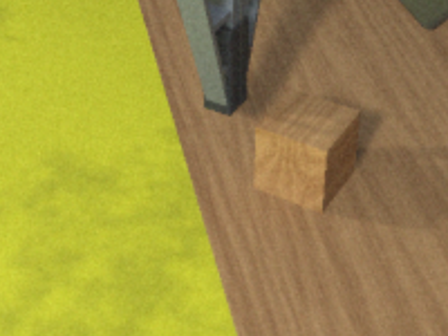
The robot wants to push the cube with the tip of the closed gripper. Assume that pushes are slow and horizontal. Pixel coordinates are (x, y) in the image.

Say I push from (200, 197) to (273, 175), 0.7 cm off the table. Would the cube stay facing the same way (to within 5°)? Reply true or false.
false
